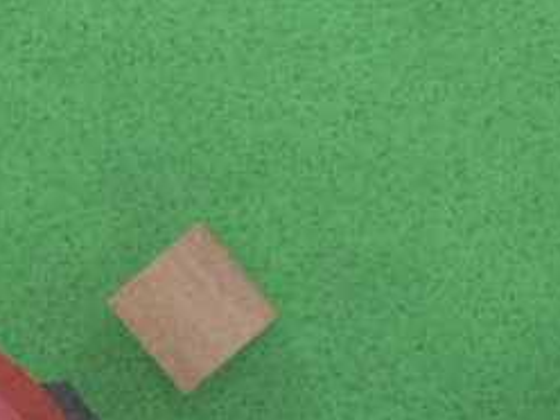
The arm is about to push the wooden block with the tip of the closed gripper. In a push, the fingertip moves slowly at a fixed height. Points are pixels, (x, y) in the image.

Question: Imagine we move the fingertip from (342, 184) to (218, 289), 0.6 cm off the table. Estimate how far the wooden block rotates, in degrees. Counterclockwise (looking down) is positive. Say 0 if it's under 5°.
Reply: 0
